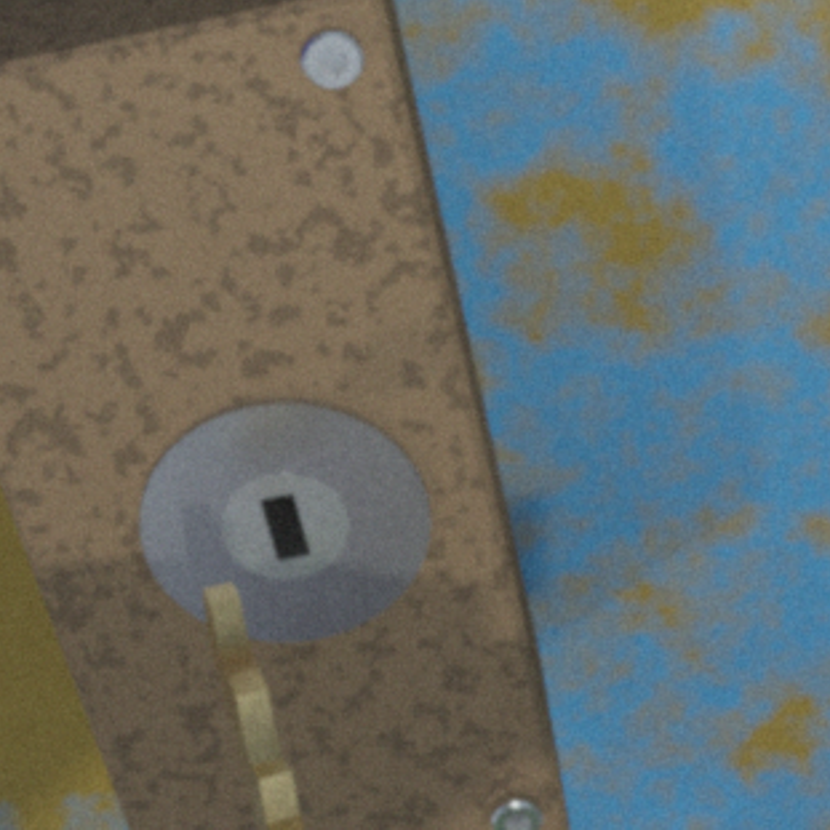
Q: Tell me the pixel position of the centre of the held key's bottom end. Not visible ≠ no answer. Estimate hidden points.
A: x=217, y=593
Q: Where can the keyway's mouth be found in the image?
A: x=285, y=527
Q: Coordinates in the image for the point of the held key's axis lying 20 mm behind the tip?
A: x=271, y=788
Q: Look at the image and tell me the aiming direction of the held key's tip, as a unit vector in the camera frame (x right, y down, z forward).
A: [-0.31, -0.49, 0.81]
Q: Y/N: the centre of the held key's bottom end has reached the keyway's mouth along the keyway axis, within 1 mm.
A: No
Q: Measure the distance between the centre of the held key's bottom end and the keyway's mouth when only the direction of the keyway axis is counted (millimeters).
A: 12.2 mm
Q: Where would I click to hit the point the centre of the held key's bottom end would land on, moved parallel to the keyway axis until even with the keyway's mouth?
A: x=226, y=507
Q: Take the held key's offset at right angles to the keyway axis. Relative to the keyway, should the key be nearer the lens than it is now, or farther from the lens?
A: Farther
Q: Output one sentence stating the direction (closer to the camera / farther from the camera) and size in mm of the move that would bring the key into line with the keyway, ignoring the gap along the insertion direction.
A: Move it 2.0 mm farther from the camera.
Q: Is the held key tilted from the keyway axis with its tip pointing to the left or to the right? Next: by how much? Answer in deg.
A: Left, 18°
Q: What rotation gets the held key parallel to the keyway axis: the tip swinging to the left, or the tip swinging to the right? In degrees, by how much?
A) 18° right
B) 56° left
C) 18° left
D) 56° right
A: A
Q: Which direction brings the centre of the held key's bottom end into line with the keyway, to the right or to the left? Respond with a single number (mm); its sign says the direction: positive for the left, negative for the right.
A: -6.1
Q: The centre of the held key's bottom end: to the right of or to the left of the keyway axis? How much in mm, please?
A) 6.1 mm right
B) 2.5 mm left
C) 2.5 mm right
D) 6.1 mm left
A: D
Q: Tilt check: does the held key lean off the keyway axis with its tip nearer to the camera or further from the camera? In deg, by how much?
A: Nearer, 9°
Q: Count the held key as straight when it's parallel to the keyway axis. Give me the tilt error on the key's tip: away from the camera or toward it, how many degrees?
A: Toward the camera, 9°
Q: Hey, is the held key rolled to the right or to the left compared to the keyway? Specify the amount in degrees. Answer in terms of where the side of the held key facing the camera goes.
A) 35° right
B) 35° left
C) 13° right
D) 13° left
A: C
